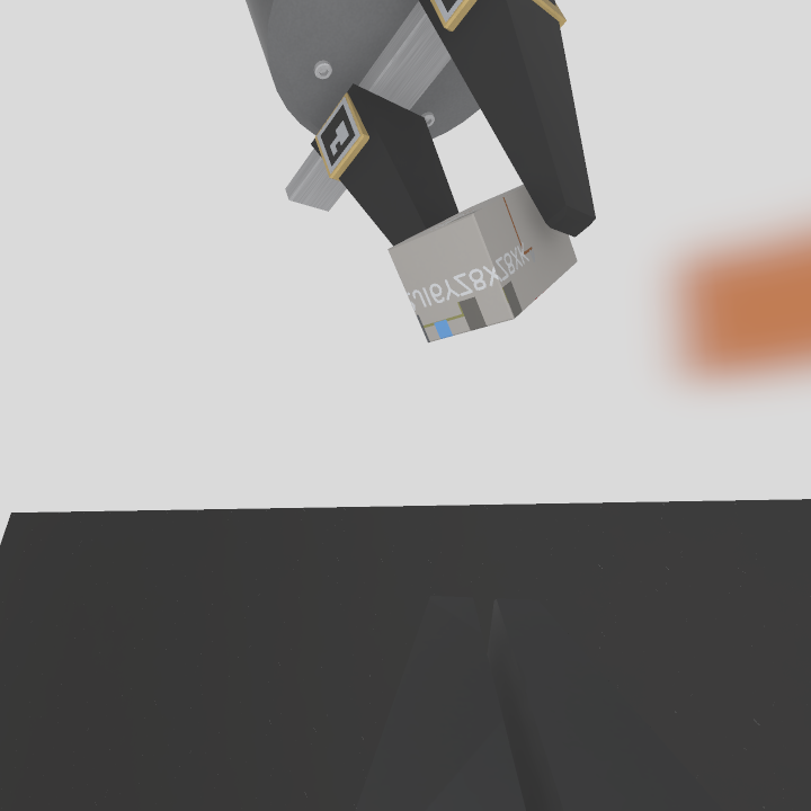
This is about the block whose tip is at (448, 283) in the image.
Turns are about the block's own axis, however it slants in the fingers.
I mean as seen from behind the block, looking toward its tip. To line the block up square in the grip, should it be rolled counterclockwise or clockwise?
clockwise

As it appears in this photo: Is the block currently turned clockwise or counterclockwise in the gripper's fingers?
clockwise

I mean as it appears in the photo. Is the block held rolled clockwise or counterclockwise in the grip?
clockwise

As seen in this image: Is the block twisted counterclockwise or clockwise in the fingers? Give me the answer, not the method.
clockwise
